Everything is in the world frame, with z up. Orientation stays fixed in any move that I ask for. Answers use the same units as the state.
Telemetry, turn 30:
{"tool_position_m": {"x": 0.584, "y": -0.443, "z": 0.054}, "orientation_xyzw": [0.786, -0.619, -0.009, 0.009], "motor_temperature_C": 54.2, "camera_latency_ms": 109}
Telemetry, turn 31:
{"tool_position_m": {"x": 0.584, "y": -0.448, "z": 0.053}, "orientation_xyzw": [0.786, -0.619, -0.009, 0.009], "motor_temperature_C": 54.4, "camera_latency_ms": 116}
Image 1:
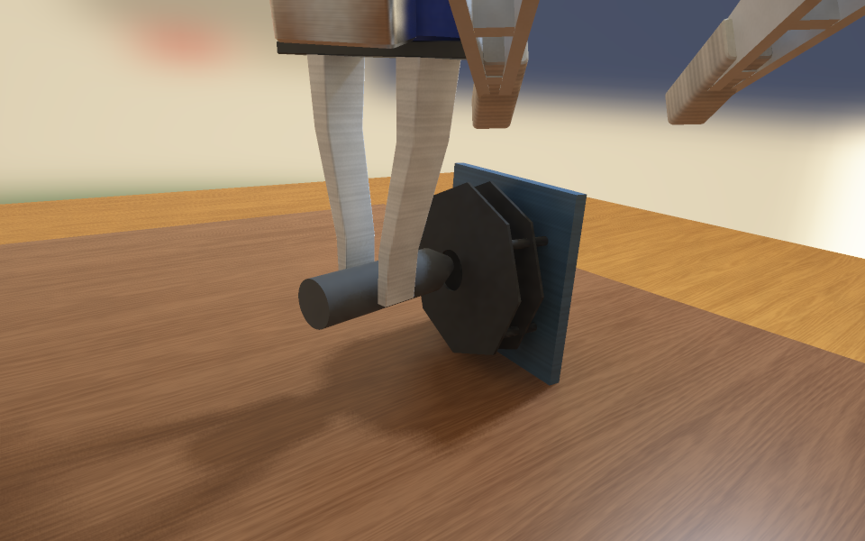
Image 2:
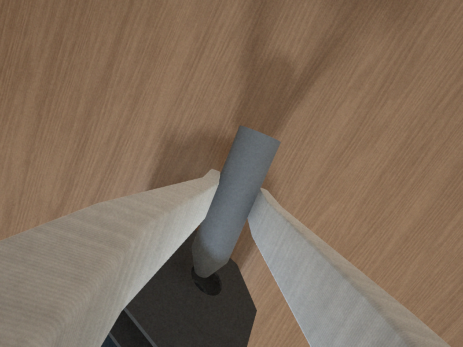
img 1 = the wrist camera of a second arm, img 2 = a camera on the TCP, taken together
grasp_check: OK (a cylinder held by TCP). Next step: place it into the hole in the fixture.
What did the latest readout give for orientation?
[0.786, -0.619, -0.009, 0.009]
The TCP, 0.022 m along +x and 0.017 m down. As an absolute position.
{"x": 0.606, "y": -0.448, "z": 0.036}
